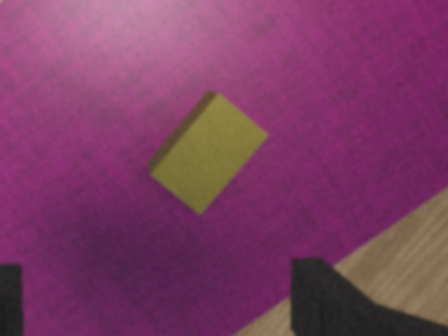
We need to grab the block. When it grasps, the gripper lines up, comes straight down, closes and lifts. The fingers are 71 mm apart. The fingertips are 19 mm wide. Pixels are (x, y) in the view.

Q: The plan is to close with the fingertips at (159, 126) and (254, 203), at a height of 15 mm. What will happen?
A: It's held firmly, and lifts cleanly.
